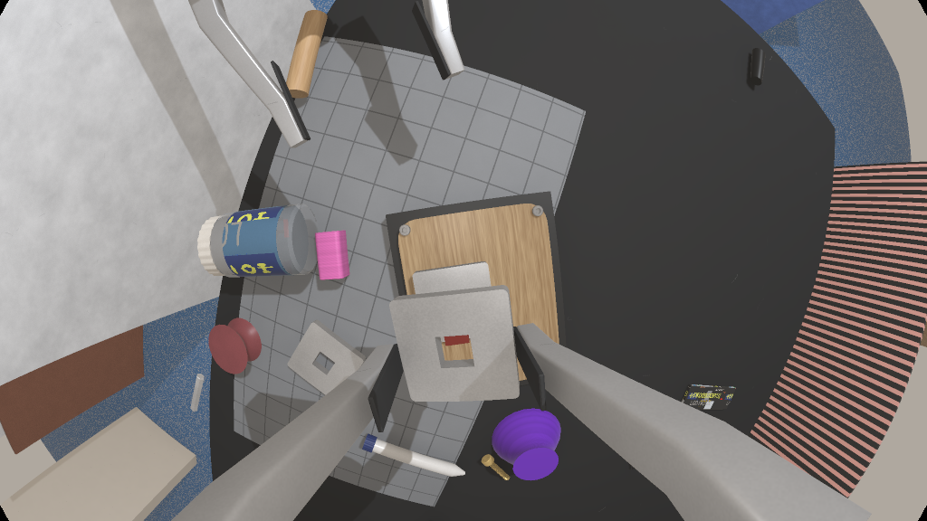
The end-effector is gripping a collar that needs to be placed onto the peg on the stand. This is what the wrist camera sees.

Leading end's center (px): (458, 344)
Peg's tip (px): (455, 333)
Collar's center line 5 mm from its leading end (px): (455, 350)
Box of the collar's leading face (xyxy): [394, 284, 520, 393]
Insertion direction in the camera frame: [-0.03, -0.12, 0.99]
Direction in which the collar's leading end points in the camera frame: [0.17, -0.16, 0.97]
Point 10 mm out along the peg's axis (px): (455, 341)
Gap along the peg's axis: 16.1 mm
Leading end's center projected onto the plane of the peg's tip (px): (457, 331)
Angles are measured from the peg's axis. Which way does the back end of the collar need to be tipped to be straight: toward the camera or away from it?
The back end needs to be tipped toward the camera.
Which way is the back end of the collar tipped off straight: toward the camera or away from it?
The back end is tipped away from the camera.
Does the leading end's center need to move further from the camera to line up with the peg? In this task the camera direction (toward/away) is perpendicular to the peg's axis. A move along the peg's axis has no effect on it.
Yes
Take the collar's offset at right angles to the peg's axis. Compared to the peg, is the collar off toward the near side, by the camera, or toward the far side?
Toward the near side, 0.8 mm.
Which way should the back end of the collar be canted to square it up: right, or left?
It should be canted right.
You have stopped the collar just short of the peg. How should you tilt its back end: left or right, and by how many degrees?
Right, 11.5°
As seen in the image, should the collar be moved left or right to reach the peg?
Left
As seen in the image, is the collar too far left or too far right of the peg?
Too far right
